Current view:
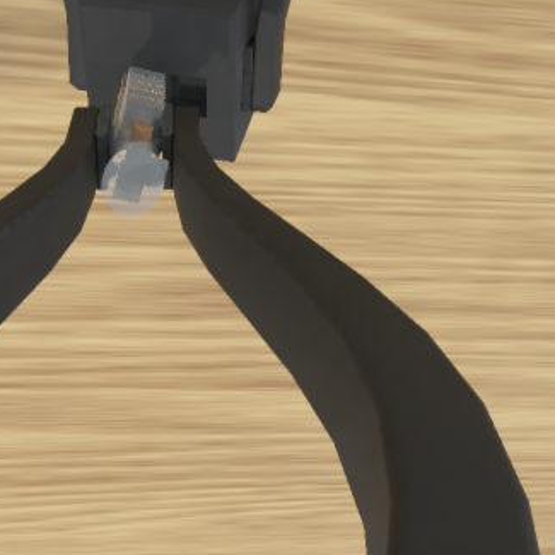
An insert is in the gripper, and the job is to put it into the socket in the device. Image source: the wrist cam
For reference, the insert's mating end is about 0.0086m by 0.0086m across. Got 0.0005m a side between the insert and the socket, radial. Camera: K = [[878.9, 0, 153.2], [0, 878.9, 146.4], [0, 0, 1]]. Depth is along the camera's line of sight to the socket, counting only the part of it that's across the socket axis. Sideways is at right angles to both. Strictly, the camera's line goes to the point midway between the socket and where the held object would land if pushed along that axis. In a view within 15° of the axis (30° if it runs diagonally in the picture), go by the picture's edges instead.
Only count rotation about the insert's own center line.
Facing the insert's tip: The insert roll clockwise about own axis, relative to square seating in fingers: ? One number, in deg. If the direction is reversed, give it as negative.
-14

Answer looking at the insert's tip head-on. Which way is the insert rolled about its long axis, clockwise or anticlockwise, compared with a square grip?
anticlockwise

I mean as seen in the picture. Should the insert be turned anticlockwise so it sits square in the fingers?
yes

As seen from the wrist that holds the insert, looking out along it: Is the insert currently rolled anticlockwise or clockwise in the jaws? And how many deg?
clockwise, 14°

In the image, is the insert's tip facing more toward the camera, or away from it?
away
